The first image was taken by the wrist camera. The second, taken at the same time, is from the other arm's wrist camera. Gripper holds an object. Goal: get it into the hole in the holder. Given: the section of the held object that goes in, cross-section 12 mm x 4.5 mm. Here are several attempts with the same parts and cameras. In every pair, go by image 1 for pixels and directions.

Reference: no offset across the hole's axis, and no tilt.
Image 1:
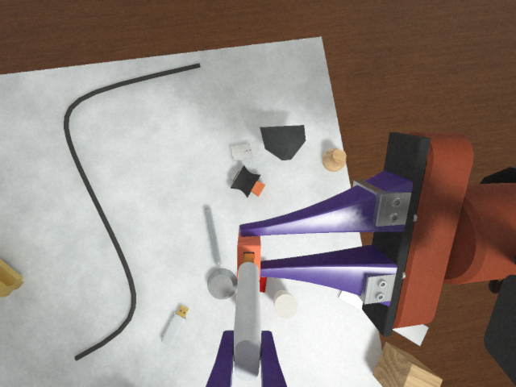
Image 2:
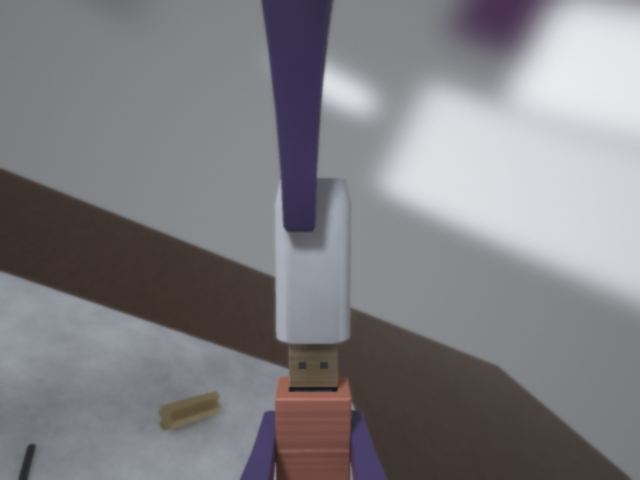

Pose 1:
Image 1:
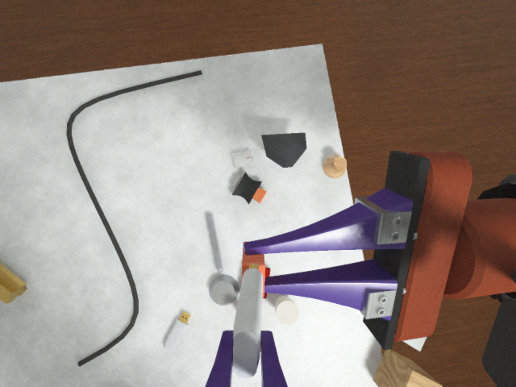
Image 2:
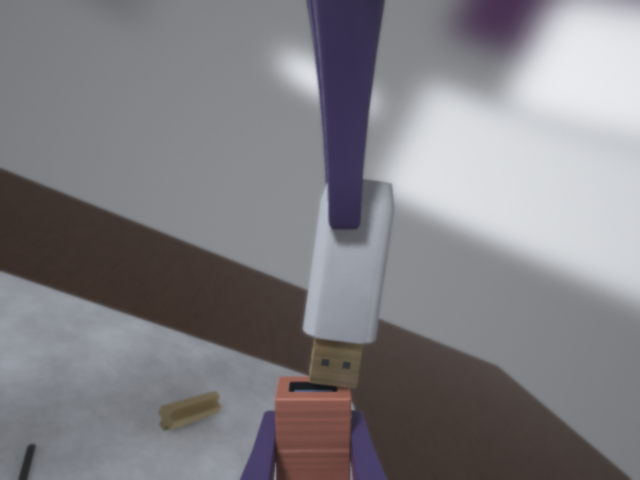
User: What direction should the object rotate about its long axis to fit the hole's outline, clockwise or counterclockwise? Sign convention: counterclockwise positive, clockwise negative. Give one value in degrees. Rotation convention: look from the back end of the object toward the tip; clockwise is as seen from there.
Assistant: 0.0

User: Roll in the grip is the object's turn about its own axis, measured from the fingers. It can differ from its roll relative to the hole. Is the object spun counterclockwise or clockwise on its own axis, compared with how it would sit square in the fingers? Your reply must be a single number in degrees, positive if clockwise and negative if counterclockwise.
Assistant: 0.2

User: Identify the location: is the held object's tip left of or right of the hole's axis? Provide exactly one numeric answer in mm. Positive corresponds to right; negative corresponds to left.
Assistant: 0.5

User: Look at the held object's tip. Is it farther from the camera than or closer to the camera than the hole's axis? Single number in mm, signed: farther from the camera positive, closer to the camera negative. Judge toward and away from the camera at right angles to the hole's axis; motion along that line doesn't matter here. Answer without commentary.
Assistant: -4.8

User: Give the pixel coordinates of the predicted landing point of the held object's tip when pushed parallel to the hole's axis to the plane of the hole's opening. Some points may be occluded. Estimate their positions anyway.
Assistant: [254, 273]

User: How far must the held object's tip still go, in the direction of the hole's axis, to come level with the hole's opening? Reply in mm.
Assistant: 1.4 mm

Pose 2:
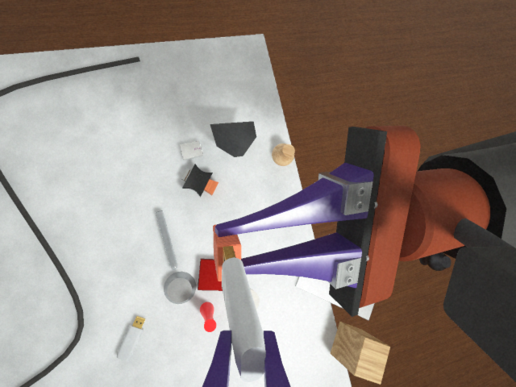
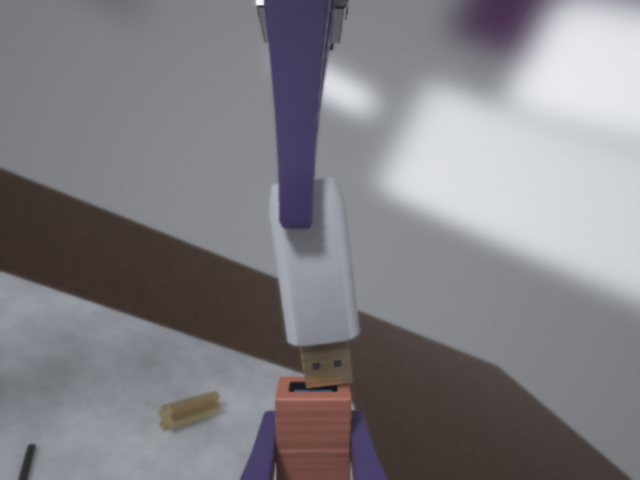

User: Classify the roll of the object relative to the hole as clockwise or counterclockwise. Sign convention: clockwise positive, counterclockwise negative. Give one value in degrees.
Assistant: 0.0

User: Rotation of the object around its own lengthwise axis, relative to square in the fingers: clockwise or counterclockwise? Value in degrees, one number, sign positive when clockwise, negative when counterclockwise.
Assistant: 1.6

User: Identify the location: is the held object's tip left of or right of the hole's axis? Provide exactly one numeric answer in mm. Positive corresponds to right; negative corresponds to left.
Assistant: 0.0

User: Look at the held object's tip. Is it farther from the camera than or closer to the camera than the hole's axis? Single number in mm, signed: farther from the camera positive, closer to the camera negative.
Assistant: -4.2

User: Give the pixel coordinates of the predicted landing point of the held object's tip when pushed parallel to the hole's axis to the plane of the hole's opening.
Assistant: [227, 255]

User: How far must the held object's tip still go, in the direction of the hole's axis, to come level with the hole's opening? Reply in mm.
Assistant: 0.9 mm

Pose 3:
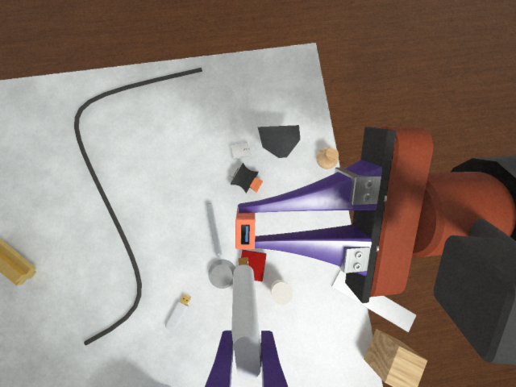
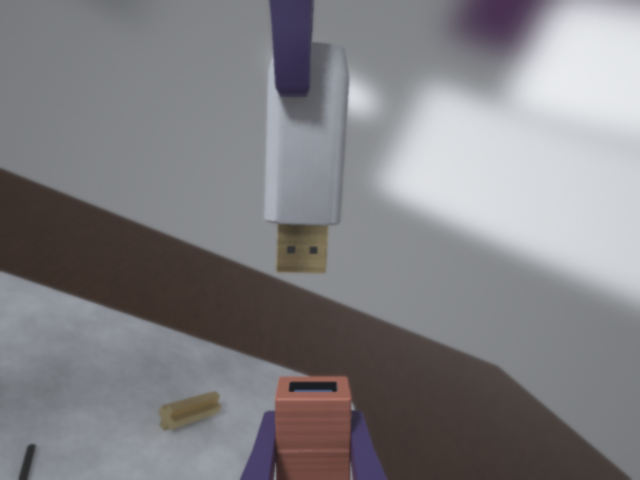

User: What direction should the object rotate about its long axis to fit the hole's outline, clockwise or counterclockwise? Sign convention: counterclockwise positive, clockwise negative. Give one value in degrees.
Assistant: -6.2

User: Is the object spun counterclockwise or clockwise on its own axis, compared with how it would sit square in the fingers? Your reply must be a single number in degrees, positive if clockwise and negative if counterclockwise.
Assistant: -6.3

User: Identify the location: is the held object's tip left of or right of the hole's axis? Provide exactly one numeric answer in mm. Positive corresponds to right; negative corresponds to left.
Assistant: 0.2

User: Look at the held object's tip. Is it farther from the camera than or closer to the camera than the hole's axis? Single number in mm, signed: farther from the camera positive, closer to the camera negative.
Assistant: 3.1

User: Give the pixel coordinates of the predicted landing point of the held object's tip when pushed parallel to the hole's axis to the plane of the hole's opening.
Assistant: [245, 239]

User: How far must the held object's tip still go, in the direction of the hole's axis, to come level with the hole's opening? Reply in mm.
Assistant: 30.1 mm

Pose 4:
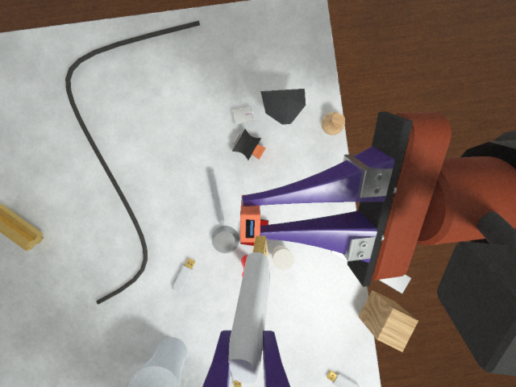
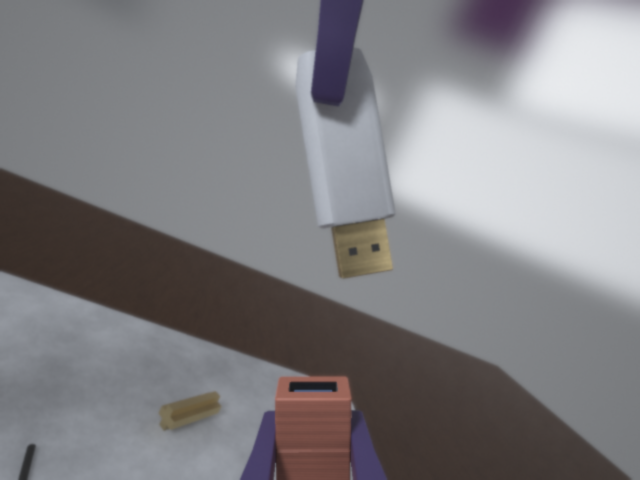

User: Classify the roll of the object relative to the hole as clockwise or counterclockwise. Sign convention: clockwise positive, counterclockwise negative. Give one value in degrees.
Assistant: -7.9

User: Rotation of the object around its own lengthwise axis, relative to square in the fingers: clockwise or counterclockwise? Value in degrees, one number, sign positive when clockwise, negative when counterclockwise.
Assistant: -8.5

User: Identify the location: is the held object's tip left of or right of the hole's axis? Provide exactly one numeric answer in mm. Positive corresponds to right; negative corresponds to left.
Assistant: 5.9

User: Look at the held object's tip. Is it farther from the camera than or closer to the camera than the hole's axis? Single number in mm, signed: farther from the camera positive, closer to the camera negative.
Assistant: -11.9

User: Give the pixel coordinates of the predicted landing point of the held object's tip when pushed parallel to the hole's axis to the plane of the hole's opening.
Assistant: [260, 210]

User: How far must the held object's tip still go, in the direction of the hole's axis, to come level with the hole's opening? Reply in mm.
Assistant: 30.5 mm
